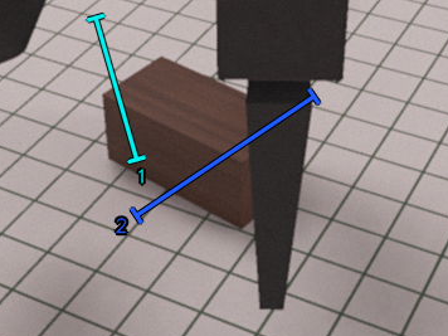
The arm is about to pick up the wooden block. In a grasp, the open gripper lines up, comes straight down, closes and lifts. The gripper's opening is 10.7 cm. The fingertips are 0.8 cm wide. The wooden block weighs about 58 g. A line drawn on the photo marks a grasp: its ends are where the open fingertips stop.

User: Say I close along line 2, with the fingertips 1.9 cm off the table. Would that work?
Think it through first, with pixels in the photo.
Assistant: Open fingertips: (136, 215) and (313, 96)
Way in: clear.
The fingers overlap it by 1.5 cm from their tips.
Width at the pads: 3.7 cm
Once gripped, the pads press on it head-on.
Weight: about 58 g
Center of mass: (199, 138), 1.8 cm horizontally from the middle of where it's gripped
The pads can hold that.
Answer: Yes.
